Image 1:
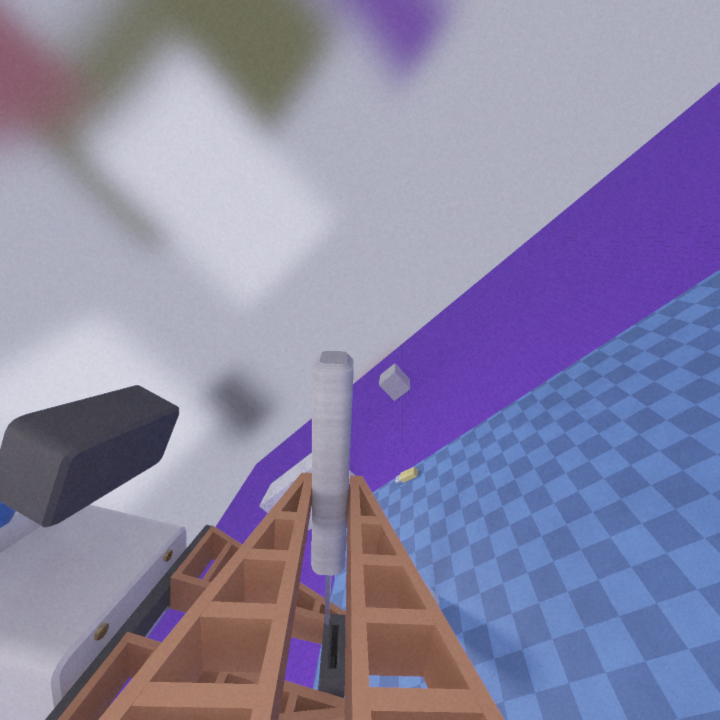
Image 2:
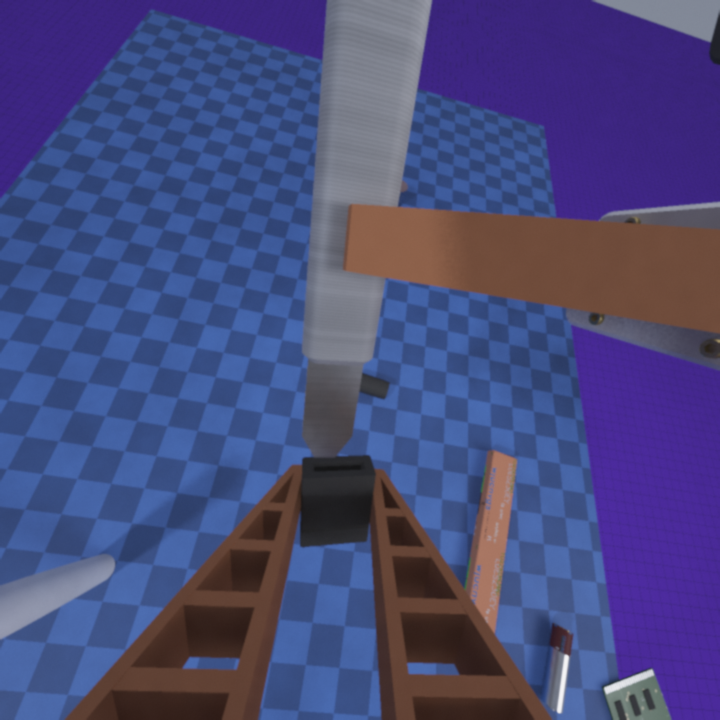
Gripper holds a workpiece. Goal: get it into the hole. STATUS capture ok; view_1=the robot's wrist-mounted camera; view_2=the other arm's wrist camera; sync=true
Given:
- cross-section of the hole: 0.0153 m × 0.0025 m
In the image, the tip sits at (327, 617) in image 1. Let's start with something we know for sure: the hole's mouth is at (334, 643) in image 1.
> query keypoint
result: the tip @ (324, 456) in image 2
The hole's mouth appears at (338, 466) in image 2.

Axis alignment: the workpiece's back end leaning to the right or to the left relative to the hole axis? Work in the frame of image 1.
Left
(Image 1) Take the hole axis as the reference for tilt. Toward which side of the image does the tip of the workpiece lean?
Right
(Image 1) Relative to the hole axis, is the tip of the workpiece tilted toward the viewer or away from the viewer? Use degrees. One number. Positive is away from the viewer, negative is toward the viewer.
2
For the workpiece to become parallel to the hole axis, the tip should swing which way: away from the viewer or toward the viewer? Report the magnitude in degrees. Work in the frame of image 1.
Toward, 2°
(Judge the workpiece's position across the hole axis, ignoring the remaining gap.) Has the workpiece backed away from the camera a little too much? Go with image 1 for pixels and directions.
Yes
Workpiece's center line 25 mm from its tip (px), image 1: (328, 570)
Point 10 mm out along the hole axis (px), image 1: (336, 624)
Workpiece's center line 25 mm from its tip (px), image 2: (333, 382)
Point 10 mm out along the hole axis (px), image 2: (340, 439)
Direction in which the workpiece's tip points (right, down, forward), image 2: [-0.14, 0.92, 0.38]
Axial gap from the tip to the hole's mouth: 6.6 mm
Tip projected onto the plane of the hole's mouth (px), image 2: (323, 474)
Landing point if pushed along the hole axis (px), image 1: (326, 629)
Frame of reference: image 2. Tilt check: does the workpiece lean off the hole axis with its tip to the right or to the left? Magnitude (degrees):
Left, 3°
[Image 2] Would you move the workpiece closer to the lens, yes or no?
No
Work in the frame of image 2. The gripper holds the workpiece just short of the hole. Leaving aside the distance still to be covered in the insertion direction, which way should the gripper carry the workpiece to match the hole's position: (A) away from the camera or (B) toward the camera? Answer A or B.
A
